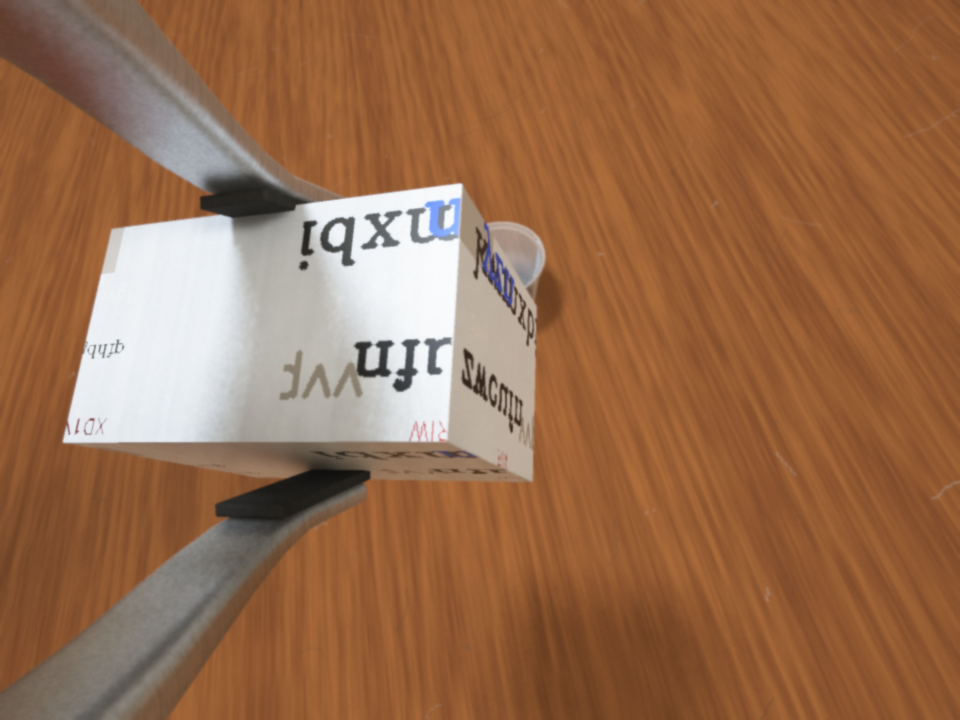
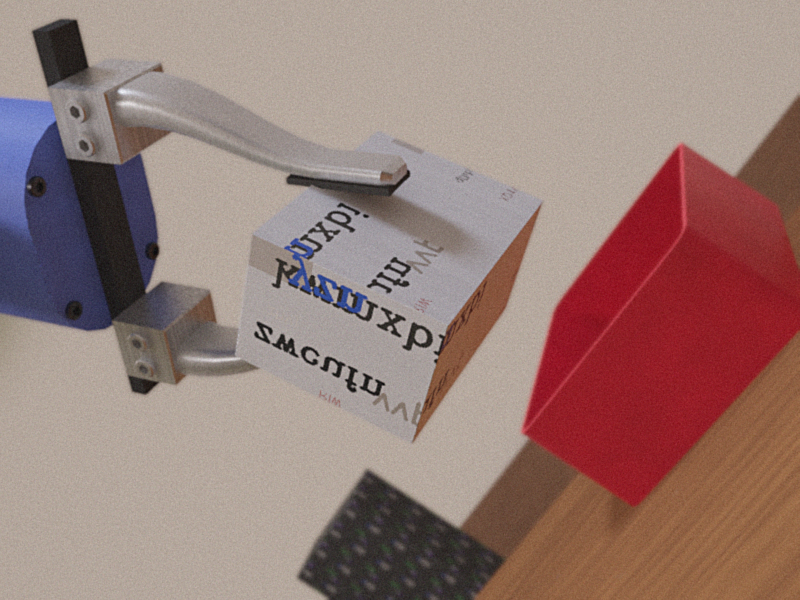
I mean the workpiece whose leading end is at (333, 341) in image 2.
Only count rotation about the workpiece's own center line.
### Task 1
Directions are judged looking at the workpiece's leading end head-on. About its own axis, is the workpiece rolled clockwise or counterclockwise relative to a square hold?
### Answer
clockwise
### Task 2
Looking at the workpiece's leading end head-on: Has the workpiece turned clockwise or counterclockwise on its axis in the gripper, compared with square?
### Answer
clockwise
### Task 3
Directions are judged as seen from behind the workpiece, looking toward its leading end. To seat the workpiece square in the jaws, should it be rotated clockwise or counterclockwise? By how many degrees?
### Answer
clockwise, 18.1°
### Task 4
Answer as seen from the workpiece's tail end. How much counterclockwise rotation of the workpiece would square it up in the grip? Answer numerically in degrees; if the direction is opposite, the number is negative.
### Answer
-18.1
